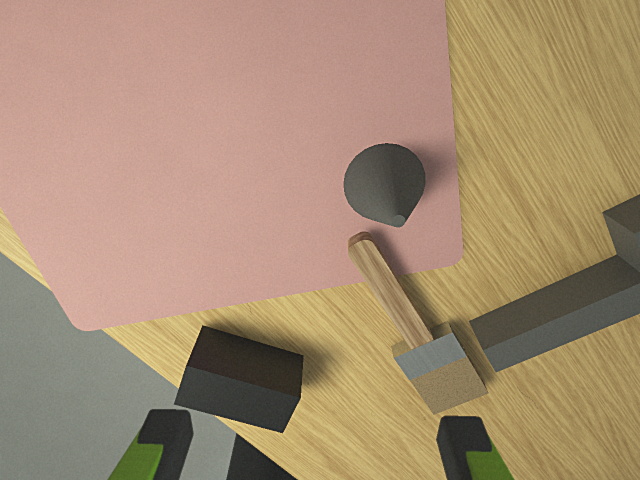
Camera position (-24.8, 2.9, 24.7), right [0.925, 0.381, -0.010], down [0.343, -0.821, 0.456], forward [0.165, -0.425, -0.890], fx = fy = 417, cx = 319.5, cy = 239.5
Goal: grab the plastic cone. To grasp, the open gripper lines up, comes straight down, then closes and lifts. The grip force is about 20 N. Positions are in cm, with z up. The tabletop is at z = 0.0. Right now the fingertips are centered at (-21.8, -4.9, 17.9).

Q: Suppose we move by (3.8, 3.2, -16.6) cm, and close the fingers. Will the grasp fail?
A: Yes.

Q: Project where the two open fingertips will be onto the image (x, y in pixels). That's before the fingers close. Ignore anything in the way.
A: (352, 160) and (453, 163)

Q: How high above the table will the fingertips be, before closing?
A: 1.3 cm

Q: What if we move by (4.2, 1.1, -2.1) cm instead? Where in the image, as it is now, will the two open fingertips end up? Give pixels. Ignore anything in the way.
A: (366, 374) and (568, 378)

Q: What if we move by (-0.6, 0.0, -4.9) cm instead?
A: (215, 294) and (386, 298)

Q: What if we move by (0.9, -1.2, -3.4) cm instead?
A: (239, 364) and (418, 368)

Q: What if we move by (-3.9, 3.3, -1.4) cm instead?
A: (75, 222) and (340, 228)

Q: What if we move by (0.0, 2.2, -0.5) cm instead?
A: (223, 340) and (480, 346)

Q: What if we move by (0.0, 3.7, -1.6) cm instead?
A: (252, 261) and (500, 267)

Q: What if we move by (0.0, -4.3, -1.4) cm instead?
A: (170, 471) and (357, 475)

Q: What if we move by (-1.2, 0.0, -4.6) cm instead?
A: (197, 293) and (372, 298)
